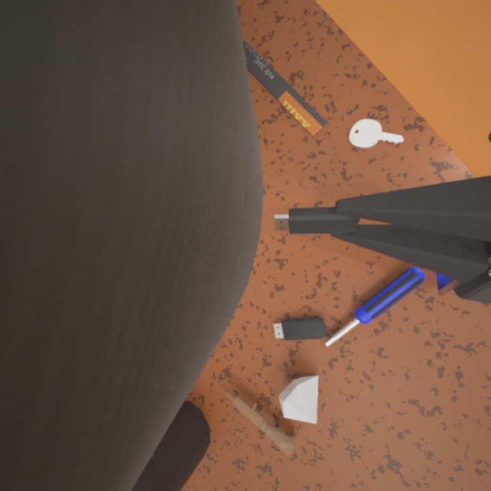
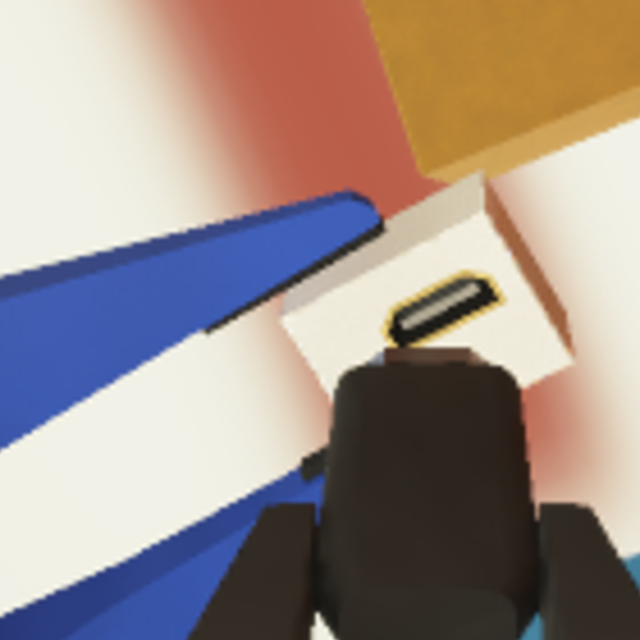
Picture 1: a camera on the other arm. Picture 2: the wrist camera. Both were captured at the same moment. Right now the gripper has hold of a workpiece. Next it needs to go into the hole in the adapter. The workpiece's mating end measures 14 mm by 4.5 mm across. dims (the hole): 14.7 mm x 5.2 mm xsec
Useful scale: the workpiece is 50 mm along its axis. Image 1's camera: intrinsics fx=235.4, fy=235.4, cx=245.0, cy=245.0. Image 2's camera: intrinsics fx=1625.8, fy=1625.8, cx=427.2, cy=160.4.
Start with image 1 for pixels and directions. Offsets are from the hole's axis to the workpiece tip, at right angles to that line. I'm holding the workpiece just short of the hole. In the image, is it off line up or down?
up
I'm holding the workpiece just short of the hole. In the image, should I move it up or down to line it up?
down
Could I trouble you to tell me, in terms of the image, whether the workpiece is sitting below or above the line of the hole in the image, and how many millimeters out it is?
Above, 4.6 mm
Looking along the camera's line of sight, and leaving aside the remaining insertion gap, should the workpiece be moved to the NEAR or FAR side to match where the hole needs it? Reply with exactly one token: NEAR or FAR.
NEAR
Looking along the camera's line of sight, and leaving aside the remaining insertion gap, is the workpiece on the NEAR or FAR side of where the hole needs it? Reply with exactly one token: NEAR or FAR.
FAR
